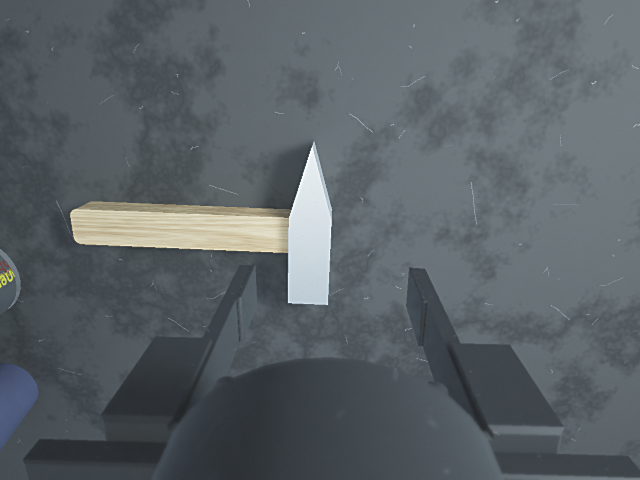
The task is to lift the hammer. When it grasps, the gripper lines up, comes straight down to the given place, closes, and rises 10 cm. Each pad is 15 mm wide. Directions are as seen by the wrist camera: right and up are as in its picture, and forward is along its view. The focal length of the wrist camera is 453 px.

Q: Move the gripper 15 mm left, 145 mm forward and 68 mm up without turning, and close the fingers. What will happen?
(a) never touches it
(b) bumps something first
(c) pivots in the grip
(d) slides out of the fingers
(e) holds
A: c

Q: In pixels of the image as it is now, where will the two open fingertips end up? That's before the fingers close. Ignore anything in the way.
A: (264, 162) and (343, 163)

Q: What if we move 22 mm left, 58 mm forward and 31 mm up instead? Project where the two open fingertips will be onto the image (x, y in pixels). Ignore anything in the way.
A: (228, 208) and (339, 210)

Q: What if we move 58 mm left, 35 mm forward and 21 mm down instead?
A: (133, 325) and (256, 328)

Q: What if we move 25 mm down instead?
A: (256, 352) and (407, 355)

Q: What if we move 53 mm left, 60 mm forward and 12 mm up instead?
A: (166, 247) and (276, 249)
